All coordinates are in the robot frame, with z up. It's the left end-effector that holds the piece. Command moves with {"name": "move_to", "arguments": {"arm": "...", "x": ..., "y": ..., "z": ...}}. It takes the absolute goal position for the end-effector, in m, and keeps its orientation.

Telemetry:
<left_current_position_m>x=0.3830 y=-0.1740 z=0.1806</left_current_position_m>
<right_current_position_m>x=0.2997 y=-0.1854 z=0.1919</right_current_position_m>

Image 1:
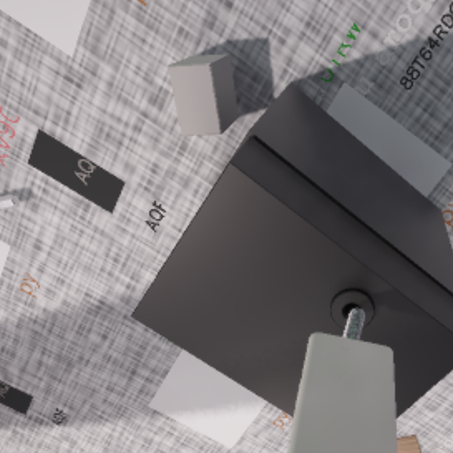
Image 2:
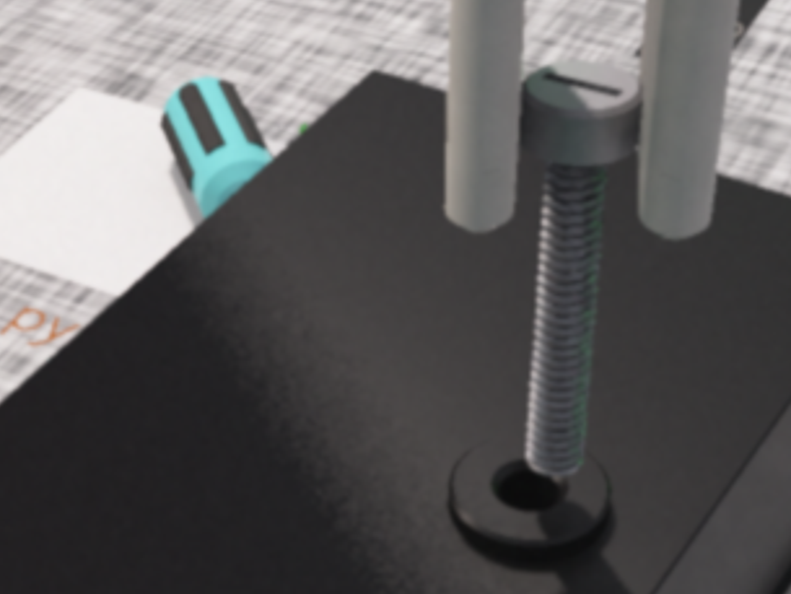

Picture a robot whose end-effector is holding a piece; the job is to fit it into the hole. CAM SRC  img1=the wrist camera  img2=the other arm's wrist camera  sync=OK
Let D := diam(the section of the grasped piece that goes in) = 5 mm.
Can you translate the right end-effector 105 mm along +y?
{"name": "move_to", "arguments": {"arm": "right", "x": 0.2997, "y": -0.0804, "z": 0.1919}}
